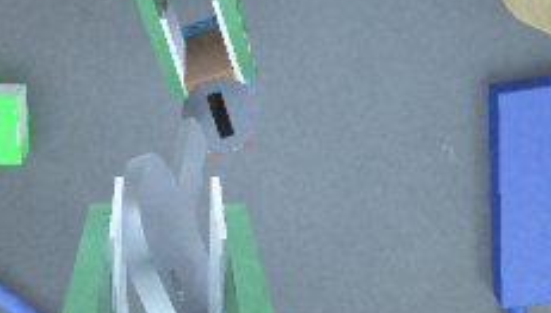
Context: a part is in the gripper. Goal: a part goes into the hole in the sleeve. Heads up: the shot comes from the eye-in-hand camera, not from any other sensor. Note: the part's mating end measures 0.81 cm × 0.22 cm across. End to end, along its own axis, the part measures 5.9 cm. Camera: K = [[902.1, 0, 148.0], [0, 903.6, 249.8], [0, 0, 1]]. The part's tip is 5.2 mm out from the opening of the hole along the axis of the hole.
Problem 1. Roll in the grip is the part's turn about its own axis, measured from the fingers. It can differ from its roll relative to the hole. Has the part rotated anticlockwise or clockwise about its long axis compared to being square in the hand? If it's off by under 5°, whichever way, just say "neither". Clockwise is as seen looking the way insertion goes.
Anticlockwise
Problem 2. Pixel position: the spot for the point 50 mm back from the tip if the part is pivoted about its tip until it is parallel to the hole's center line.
(198, 268)
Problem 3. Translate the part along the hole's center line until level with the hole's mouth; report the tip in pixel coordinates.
(196, 123)
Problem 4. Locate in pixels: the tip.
(197, 133)
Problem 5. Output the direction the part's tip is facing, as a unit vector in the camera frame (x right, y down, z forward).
[0.12, -0.47, 0.87]
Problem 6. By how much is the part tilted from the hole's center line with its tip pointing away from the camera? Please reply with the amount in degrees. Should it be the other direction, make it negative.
-1
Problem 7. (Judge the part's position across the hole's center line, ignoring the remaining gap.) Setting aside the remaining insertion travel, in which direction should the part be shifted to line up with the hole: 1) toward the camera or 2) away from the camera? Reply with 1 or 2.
1
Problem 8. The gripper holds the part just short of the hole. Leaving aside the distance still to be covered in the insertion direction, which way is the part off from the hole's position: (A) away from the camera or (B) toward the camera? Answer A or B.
A
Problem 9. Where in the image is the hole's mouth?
(220, 115)
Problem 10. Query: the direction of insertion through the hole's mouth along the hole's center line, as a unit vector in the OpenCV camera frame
[0.04, -0.45, 0.89]
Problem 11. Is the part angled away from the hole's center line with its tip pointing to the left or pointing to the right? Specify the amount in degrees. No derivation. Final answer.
Right, 4°
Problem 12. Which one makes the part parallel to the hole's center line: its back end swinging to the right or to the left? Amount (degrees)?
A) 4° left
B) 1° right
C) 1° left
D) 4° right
D
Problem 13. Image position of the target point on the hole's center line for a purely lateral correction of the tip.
(221, 125)
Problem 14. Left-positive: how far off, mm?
4 mm
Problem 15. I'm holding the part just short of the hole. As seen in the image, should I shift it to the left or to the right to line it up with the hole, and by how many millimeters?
To the right, 4 mm
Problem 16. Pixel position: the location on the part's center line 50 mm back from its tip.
(168, 273)
